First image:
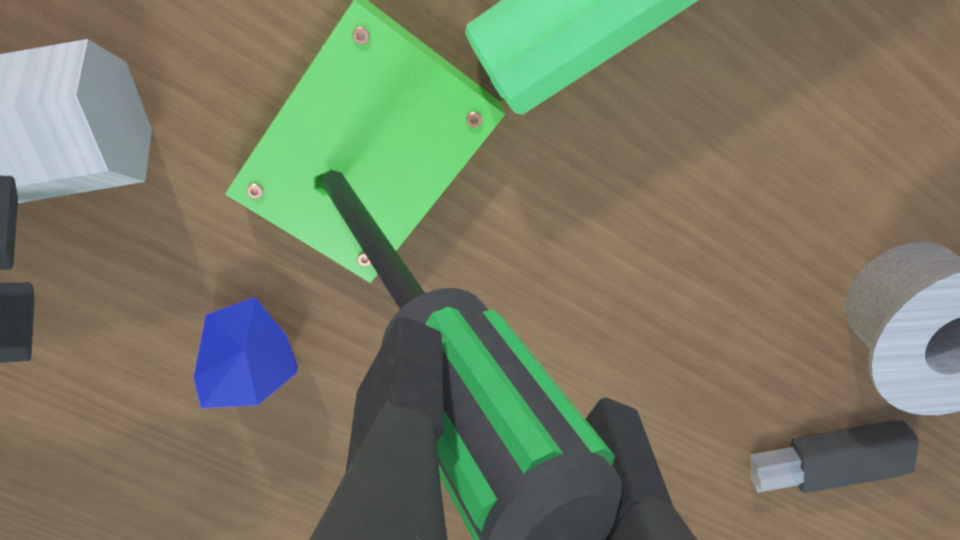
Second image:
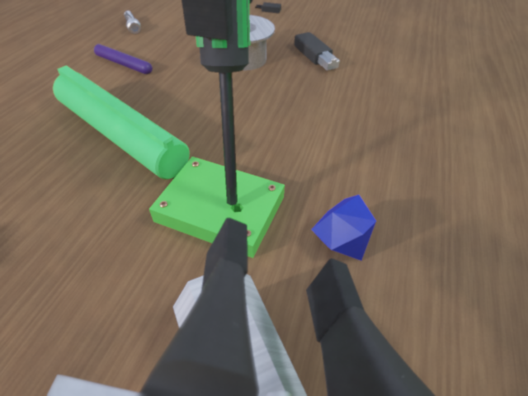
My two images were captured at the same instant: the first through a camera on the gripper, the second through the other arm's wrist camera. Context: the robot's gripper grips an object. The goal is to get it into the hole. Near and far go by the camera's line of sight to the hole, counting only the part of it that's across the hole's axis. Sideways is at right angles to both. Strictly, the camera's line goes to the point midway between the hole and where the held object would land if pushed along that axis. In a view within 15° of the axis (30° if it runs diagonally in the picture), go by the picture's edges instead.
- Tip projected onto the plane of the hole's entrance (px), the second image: (232, 205)
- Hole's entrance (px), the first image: (325, 184)
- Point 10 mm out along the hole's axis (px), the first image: (320, 199)
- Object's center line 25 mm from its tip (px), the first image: (361, 224)
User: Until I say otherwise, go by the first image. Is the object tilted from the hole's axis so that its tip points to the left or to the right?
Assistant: Left
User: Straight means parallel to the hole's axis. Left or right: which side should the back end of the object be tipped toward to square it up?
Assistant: Left
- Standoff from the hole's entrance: 2.0 mm
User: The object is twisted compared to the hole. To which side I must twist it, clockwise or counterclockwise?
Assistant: Clockwise
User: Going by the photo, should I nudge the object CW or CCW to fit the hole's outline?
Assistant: Nudge it 10° CW.
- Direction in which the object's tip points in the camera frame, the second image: [0.00, 0.89, 0.45]
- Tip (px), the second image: (232, 203)
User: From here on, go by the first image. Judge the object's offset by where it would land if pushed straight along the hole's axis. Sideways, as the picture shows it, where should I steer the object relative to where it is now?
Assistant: Further left
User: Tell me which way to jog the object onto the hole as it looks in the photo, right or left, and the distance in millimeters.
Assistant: Left, 1.2 millimeters
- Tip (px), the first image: (331, 179)
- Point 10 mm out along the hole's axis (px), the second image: (236, 195)
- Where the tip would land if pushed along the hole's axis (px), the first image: (332, 176)
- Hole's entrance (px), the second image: (237, 207)
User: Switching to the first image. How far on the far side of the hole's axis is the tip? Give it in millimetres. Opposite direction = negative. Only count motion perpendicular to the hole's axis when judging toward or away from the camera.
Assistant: -2.7
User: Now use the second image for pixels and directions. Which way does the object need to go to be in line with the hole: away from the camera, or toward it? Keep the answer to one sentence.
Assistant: It needs to go toward the camera.
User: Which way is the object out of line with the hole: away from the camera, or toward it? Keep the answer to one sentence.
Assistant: It is out of line away from the camera.
